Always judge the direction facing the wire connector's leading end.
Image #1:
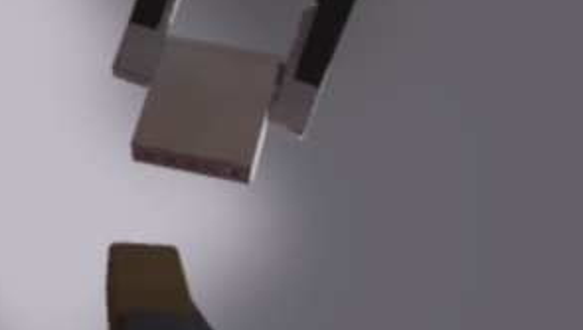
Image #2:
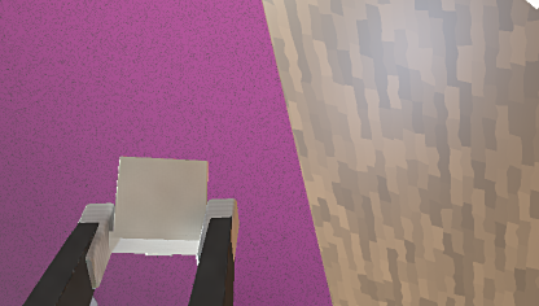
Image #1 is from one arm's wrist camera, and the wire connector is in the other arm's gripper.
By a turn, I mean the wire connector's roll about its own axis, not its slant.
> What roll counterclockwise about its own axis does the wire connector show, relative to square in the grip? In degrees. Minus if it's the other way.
11.5
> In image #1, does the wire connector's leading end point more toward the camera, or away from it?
Toward
